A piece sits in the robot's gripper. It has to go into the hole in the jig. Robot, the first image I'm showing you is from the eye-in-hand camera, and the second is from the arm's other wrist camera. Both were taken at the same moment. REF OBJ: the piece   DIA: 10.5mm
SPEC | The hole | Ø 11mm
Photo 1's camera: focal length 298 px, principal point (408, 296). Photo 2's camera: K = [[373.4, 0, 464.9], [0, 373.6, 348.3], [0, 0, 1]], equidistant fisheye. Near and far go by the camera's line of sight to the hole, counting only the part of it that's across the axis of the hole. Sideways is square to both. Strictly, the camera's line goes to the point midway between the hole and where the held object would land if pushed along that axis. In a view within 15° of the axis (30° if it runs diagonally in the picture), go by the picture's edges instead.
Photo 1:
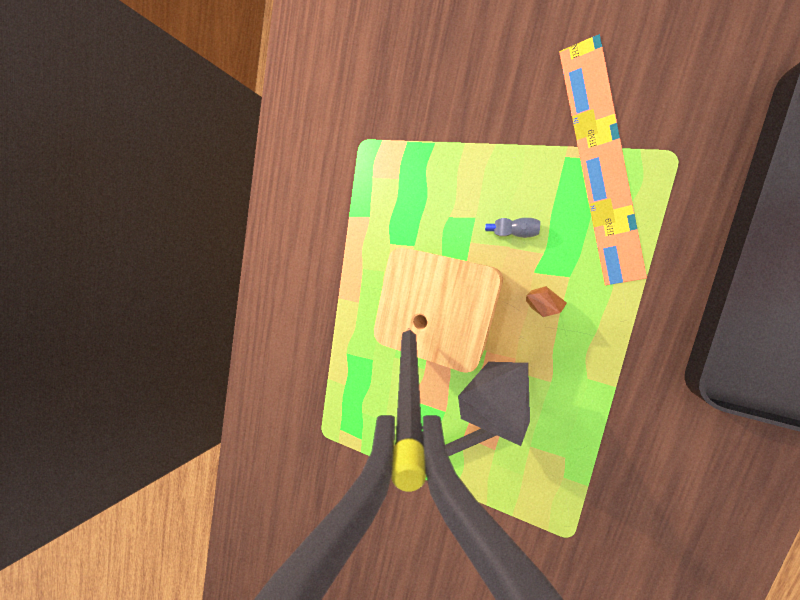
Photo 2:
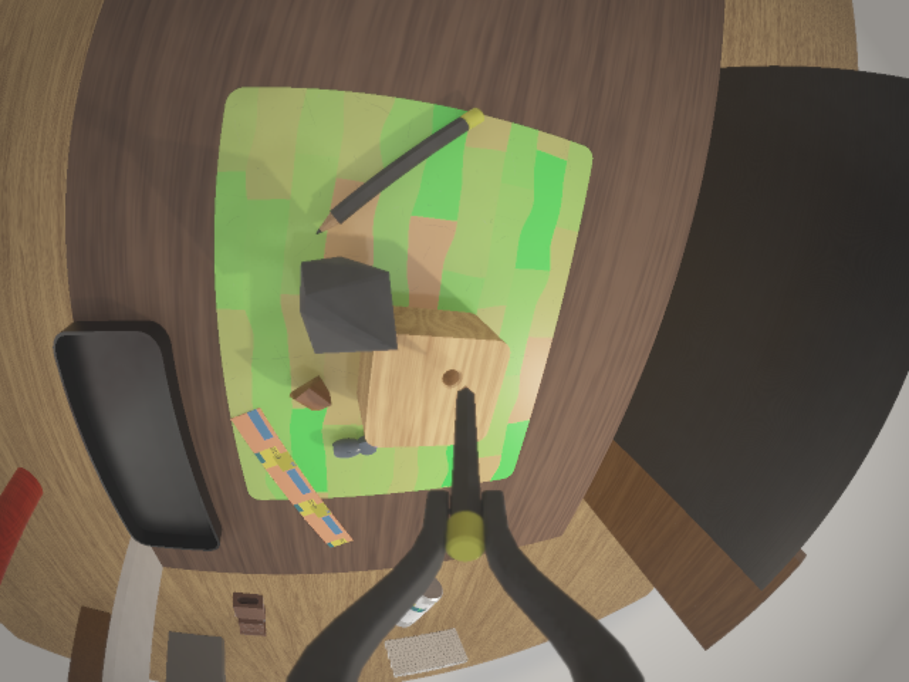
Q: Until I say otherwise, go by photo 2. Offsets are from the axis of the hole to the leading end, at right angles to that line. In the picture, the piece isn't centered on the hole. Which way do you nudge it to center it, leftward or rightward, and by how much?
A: Leftward, 4.2 mm
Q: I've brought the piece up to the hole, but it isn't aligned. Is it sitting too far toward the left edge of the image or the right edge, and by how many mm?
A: The right edge, 4.2 mm
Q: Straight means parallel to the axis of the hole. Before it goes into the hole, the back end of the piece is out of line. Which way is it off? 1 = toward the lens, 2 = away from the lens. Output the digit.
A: 1
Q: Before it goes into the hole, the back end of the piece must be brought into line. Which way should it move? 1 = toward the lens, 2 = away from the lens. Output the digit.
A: 2
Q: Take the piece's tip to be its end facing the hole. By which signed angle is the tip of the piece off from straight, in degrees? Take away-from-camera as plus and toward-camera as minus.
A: +19°
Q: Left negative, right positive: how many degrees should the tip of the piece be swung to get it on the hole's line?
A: -12°
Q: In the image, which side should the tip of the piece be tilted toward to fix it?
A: Left
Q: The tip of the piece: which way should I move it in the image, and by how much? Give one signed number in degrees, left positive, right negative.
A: 12°
